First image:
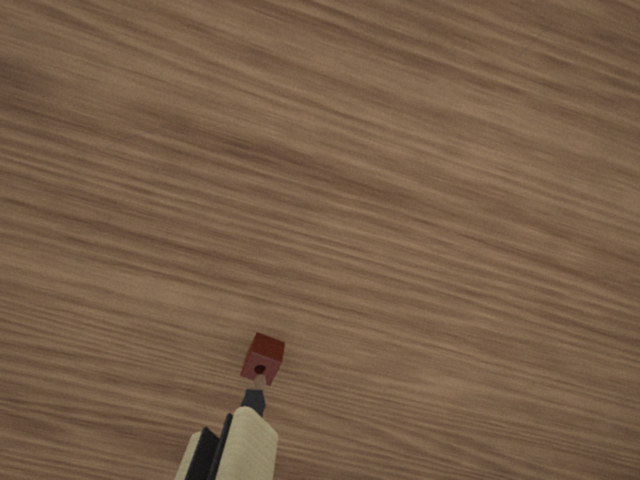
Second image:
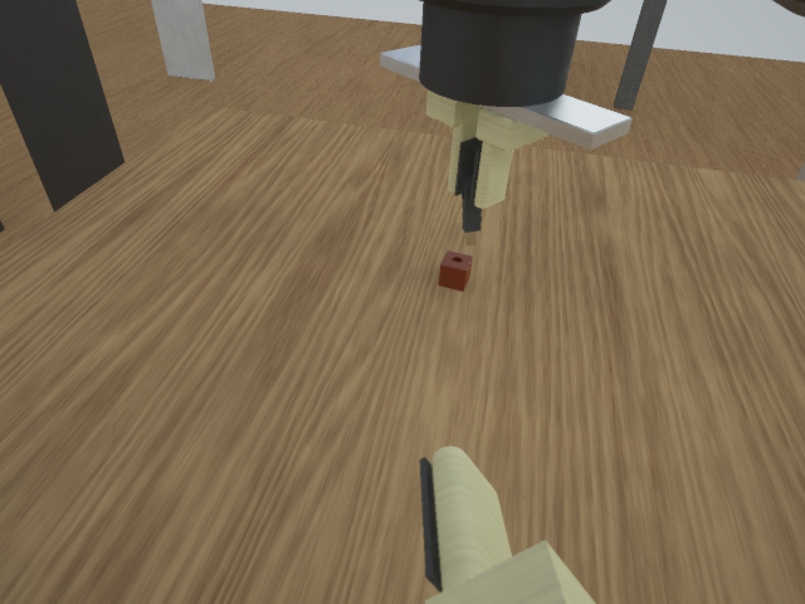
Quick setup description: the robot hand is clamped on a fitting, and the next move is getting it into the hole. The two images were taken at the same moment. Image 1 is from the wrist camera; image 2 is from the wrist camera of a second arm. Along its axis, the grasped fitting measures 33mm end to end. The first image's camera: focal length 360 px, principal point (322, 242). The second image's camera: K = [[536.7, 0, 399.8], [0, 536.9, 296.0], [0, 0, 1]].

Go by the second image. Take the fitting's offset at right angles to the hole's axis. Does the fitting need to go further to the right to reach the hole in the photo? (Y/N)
N
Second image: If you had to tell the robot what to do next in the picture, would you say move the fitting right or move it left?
I'd say move it left.
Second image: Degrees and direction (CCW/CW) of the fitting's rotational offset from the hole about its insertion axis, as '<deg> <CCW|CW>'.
29 CCW
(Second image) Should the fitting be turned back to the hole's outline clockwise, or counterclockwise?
clockwise
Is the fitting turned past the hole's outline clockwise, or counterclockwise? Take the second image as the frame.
counterclockwise
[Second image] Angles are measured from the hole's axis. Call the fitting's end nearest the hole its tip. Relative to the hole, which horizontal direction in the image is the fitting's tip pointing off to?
Right
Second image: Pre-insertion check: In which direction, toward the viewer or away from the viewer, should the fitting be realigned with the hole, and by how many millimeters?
Away from the viewer, 1.0 mm
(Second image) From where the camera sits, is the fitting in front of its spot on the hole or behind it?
in front
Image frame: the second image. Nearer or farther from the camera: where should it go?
farther
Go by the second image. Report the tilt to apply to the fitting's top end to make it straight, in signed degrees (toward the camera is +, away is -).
+4°
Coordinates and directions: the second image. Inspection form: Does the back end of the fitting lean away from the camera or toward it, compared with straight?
The back end leans 4° away from the camera.
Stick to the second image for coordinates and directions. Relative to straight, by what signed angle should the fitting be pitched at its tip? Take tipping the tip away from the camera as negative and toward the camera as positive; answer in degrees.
-4°
